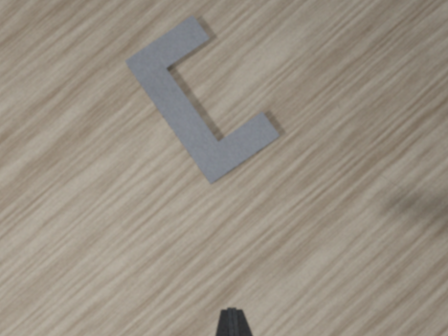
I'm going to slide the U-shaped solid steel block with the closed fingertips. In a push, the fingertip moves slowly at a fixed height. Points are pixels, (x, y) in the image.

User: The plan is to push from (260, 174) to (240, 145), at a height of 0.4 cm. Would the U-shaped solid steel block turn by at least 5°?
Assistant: No
